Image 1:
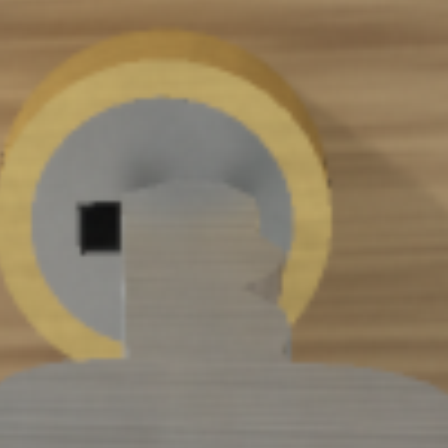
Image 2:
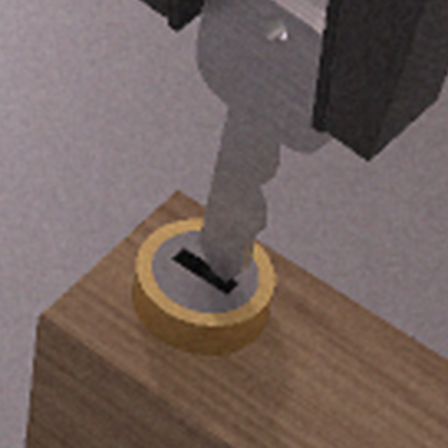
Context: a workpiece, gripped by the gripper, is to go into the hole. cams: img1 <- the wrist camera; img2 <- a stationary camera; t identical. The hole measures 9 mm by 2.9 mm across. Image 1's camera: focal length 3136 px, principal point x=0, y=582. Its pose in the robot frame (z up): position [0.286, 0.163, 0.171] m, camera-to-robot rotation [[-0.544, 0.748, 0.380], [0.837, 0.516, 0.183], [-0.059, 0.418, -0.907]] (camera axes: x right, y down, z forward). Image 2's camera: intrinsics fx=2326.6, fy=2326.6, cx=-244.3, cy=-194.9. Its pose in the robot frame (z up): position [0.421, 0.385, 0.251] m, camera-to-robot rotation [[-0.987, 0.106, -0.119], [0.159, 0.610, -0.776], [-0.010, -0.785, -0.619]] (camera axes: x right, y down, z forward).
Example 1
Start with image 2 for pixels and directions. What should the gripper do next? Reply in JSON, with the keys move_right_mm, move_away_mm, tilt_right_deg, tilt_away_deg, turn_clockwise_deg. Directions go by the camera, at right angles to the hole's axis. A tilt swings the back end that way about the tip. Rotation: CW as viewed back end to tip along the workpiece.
{"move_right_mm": -2.4, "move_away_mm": -0.3, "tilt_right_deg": -2, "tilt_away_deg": 0, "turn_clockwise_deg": -5}
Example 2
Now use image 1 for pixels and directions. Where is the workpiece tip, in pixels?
x=196, y=199
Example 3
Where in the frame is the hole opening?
x=161, y=224
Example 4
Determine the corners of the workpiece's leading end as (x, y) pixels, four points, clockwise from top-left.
x=174, y=179, x=220, y=180, x=219, y=218, x=173, y=217
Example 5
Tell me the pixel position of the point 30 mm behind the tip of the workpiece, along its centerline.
x=218, y=393
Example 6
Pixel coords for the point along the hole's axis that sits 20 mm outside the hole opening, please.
x=156, y=355
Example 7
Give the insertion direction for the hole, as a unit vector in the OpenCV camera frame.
[0.06, -0.42, 0.91]
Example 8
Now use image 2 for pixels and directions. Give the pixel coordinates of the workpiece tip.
x=223, y=272
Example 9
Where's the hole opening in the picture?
x=205, y=271
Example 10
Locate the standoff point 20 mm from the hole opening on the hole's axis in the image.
x=222, y=168
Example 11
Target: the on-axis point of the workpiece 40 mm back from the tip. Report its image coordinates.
x=273, y=60
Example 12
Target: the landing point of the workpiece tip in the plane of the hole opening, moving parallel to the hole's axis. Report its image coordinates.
x=223, y=273
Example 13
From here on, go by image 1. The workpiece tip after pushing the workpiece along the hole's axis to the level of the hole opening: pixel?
x=196, y=198
